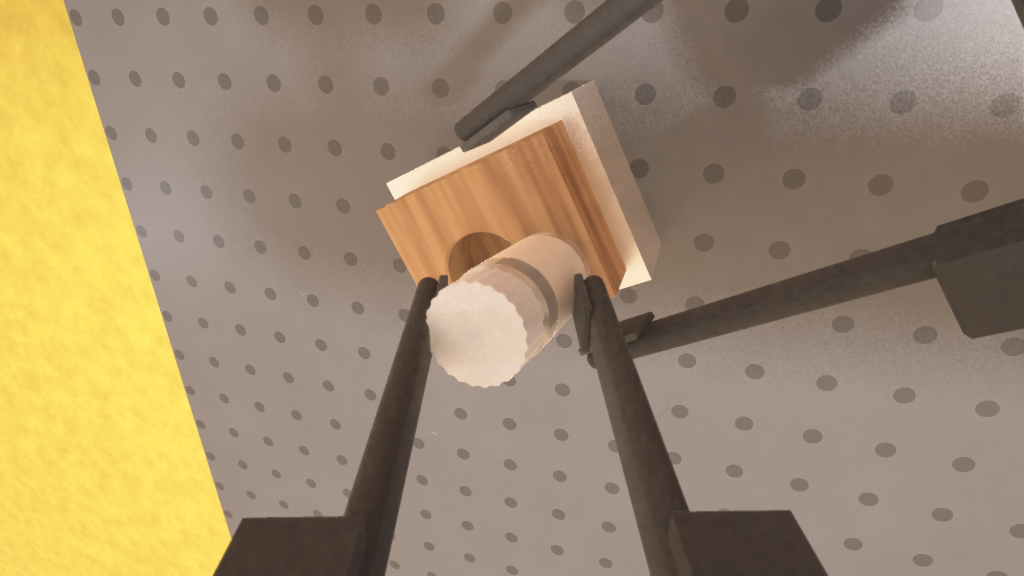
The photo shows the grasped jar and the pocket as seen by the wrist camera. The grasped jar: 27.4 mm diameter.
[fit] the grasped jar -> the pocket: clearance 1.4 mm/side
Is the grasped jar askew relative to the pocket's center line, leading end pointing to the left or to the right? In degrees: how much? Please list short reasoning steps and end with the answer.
Leading end at [550, 273]
50 mm back along its center line: [486, 326]
If it were straight, that would be at [495, 354]
The difference has a component of 10.2 px to the left
At about 3.93 px/mm, that's 10.2 / 3.93 = 2.6 mm
Its rear end leans asin(2.6 / 50) = 3° that way, so its leading end points to the right
Final answer: Right, 3 degrees
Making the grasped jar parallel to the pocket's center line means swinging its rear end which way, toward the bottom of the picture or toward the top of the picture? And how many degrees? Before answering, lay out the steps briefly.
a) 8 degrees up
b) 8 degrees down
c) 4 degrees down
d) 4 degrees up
Leading end at [550, 273]
50 mm back along its center line: [486, 326]
If it were straight, that would be at [495, 354]
The difference has a component of 25.4 px toward the top of the picture
At about 3.55 px/mm, that's 25.4 / 3.55 = 7.2 mm
Its rear end leans asin(7.2 / 50) = 8° that way, so its leading end points toward the bottom of the picture
Final answer: b
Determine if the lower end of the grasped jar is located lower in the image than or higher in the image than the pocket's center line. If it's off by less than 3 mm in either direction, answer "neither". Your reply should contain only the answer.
Higher
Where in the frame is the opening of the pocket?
[486, 273]
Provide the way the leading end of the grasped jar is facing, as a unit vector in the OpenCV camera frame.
[0.37, -0.27, 0.89]
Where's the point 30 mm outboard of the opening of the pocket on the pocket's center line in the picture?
[451, 310]
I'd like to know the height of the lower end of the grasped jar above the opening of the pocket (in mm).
12.5 mm
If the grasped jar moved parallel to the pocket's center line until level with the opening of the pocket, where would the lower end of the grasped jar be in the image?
[559, 259]
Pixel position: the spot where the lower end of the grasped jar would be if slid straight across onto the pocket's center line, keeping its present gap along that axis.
[472, 287]
